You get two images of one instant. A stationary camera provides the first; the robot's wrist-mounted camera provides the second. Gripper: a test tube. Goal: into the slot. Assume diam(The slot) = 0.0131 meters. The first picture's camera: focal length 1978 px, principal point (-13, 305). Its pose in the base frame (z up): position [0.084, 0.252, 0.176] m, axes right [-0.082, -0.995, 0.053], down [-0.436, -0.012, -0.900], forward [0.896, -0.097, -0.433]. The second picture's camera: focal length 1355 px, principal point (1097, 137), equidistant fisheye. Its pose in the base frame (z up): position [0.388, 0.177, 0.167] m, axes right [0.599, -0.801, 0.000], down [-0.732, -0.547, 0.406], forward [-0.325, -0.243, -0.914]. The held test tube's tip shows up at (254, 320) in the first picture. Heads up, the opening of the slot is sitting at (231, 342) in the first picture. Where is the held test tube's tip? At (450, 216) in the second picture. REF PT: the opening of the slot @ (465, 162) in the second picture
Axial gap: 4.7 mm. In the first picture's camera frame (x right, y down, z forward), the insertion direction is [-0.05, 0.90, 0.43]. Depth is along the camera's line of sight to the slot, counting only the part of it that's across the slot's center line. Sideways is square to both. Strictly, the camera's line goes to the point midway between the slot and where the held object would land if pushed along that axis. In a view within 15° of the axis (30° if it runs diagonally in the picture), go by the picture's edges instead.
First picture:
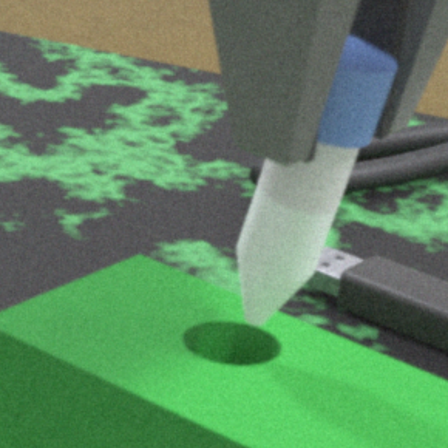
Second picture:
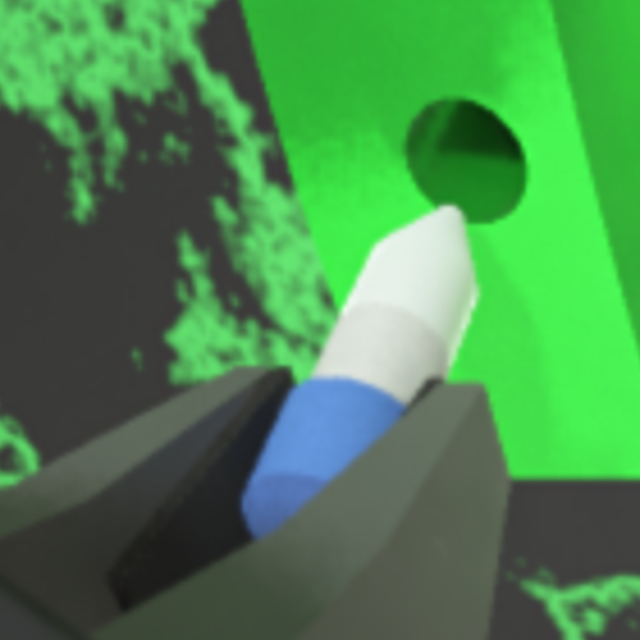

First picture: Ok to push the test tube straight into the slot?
No. Tilt the test tube's rear end 10.9 degrees left, pivoting on its leading end. Move the test tube 2.5 mm left and 2.2 mm to the far side. Then push it straight in.
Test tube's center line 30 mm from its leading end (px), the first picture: (326, 112)
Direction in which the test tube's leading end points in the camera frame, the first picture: [-0.23, 0.85, 0.47]
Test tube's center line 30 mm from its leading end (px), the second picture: (350, 450)
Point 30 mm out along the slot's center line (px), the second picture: (315, 329)
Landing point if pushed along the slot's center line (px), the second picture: (470, 194)
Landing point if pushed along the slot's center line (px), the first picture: (250, 352)

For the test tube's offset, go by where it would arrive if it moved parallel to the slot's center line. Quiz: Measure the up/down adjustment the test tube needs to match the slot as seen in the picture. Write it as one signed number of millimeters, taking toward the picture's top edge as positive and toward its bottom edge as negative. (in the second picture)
+2.4 mm

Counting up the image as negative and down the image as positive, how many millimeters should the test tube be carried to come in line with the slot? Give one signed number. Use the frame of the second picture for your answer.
-2.4 mm
